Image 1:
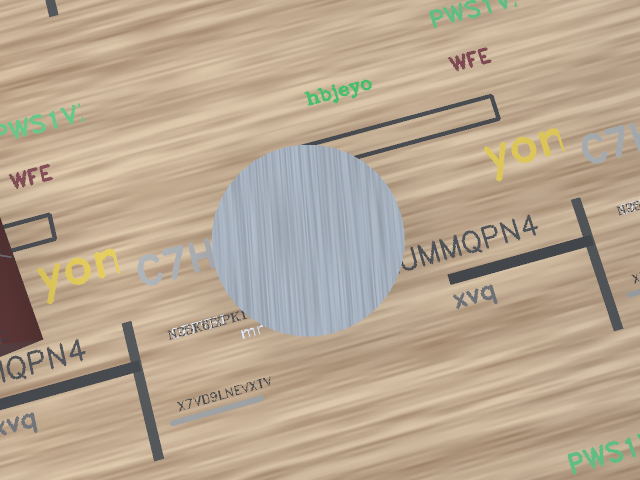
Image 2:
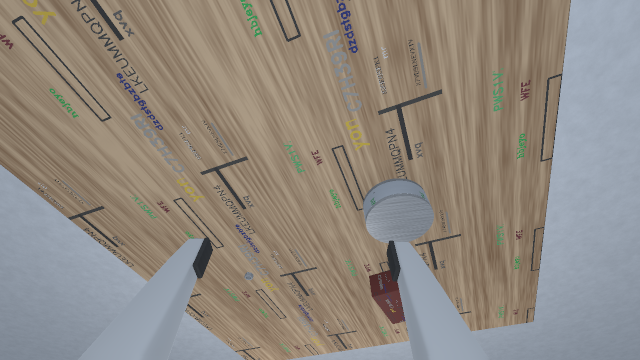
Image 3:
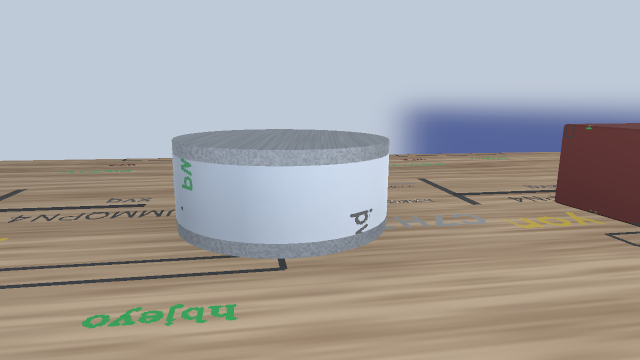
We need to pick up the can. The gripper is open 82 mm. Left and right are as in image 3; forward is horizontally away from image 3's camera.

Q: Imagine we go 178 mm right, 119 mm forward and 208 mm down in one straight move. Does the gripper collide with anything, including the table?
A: Yes.
